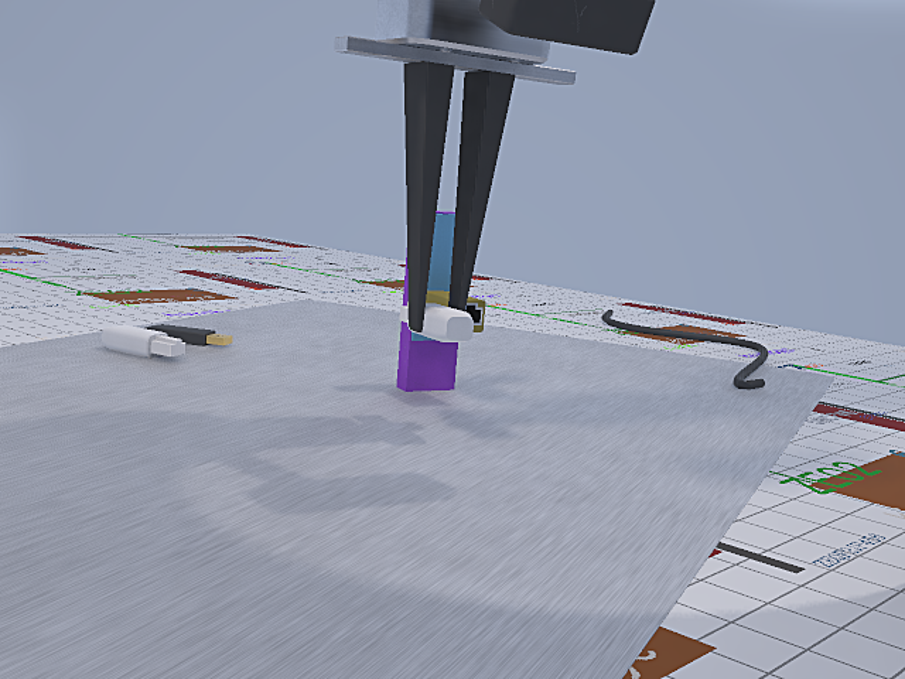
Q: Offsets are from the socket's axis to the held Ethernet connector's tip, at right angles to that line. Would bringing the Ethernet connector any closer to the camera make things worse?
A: Yes
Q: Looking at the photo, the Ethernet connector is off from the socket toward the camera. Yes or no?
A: Yes
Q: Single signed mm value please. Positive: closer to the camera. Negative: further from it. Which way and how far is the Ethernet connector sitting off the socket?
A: 40.0
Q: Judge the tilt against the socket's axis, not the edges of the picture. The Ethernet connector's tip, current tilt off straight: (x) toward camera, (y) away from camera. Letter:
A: y
